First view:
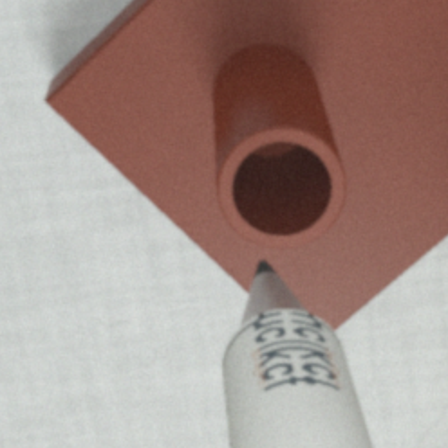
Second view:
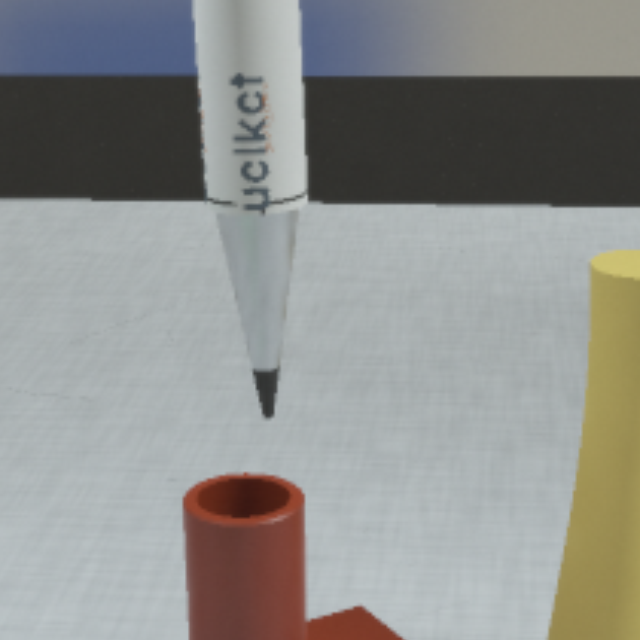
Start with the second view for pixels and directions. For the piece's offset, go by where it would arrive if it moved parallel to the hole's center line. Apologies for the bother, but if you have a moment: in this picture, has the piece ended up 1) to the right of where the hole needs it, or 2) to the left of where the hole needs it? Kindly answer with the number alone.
1

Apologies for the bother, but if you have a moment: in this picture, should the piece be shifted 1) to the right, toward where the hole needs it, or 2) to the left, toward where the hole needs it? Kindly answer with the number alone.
2

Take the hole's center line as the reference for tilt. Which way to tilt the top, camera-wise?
Toward the camera.

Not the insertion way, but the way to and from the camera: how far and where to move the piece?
5.4 mm farther from the camera
